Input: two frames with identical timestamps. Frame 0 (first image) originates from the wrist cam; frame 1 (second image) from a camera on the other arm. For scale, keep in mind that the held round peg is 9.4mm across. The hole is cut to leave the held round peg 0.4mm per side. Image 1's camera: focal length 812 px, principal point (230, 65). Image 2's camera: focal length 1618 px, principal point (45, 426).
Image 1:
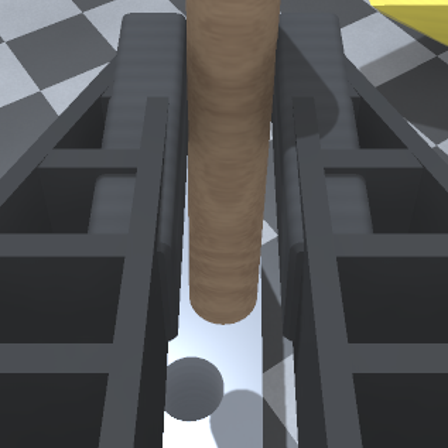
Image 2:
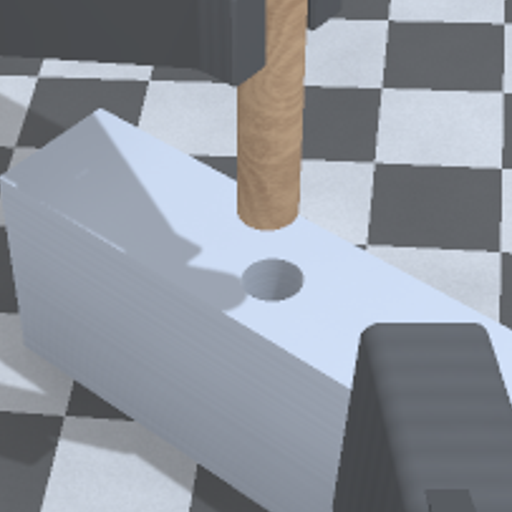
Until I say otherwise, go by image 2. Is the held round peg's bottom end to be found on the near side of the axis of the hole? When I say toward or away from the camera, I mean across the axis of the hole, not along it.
yes
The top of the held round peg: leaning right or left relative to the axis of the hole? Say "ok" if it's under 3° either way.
ok
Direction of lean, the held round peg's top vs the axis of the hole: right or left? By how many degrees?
right, 0.8°
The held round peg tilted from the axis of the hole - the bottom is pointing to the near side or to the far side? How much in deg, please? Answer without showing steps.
far side, 2.6°
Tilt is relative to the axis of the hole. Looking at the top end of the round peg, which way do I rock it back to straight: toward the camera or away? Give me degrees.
Away from the camera, 2.6°
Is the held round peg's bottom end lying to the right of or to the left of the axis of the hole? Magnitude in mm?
left, 1 mm
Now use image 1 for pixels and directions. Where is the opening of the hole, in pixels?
(190, 388)
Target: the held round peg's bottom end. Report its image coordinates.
(223, 294)
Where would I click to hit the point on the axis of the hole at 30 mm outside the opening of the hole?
(182, 273)
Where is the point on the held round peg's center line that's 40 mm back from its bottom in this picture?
(230, 72)
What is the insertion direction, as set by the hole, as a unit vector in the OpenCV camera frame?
[0.00, 0.75, 0.66]
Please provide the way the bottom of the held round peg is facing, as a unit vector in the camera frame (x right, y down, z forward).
[-0.03, 0.77, 0.63]
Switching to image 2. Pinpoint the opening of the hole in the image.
(272, 279)
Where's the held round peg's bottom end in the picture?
(267, 209)
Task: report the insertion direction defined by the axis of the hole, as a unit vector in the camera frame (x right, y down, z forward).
[0.10, 0.67, 0.74]
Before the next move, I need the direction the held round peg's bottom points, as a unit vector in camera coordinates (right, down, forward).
[0.09, 0.63, 0.77]
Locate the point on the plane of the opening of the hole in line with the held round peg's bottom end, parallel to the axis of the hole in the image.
(267, 305)
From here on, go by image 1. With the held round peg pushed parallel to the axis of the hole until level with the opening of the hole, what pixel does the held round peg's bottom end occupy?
(223, 367)
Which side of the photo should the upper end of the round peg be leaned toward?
The left.
